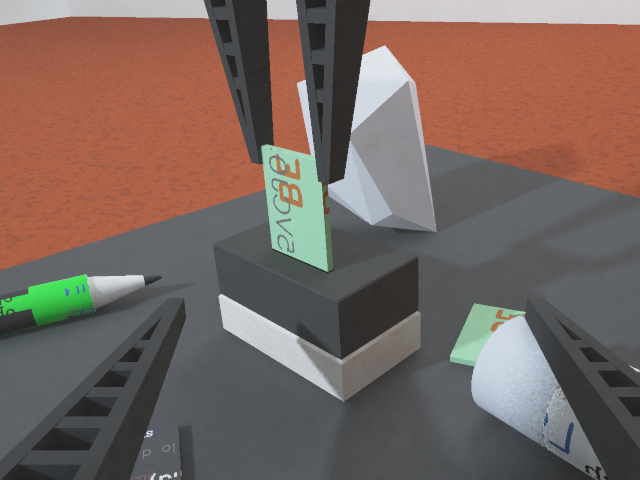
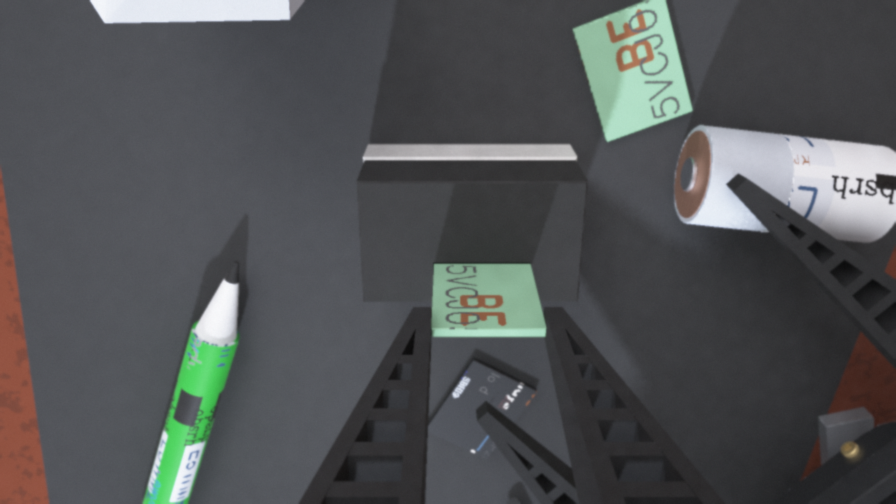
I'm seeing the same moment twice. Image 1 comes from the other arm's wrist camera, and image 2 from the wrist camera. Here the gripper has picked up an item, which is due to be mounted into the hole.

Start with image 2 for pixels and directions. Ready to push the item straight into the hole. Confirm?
Yes. It's lined up and straight, so push it straight in.
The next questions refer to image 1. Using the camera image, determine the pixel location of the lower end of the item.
(301, 258)
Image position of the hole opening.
(301, 259)
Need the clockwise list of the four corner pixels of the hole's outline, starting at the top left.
(271, 249), (277, 246), (334, 270), (327, 273)
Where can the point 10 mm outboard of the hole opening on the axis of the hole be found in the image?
(298, 227)
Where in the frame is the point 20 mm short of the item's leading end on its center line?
(295, 194)
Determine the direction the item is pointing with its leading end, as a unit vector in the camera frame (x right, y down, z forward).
[0.07, 0.90, 0.43]
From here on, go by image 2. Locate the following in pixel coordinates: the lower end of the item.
(482, 267)
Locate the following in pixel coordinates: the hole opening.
(482, 267)
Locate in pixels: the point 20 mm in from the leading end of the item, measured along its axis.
(485, 305)
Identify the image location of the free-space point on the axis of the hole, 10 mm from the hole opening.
(483, 285)
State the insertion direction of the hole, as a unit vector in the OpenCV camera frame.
[0.00, -0.40, 0.92]
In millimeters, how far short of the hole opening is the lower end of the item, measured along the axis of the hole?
0.2 mm
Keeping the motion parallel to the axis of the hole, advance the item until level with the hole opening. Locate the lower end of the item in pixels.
(482, 267)
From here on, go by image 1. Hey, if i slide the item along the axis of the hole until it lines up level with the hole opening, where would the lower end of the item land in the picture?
(301, 259)
